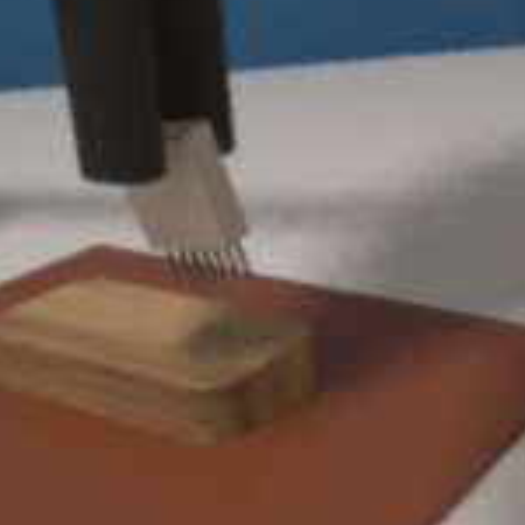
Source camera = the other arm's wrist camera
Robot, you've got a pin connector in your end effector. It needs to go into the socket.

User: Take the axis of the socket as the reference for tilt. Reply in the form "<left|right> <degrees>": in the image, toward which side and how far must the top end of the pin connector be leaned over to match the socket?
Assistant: right 15

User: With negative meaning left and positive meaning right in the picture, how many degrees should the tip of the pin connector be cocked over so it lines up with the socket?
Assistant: -15°

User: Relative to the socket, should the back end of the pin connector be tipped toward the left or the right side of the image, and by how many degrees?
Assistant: Toward the right side, 15 degrees

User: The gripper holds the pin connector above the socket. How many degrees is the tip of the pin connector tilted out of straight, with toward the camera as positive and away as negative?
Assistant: -5°

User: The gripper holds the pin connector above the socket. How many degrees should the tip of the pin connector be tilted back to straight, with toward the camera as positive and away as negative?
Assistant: +5°

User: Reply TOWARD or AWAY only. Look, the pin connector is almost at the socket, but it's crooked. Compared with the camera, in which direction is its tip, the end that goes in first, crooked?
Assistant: AWAY

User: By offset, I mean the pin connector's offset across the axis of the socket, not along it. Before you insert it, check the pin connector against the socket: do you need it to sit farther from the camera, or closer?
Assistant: Farther

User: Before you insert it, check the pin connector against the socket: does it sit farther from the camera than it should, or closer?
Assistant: Closer

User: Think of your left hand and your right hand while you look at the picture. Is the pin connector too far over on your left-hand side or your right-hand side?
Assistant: It's too far over on the left-hand side.

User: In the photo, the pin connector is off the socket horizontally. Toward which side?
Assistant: The left side

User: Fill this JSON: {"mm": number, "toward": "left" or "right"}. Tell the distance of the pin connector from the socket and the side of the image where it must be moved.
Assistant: {"mm": 1.2, "toward": "right"}
